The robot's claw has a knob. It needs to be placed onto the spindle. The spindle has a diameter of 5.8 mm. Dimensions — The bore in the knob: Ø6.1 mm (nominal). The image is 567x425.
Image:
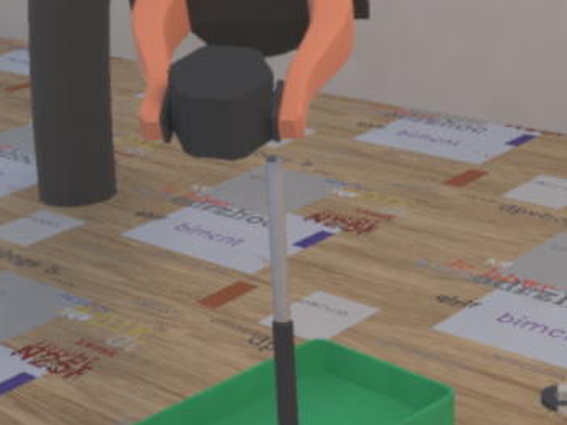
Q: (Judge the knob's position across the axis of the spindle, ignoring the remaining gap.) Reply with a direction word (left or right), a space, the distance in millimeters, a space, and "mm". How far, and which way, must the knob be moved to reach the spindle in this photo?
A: right 15.5 mm

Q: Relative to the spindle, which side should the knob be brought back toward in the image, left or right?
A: Right

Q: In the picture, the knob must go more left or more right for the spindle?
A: More right

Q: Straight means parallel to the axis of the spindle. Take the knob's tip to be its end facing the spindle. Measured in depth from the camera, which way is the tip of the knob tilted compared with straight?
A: Away from the camera

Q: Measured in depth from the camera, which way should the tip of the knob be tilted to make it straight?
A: Toward the camera

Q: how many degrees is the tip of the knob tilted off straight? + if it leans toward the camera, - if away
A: -18°
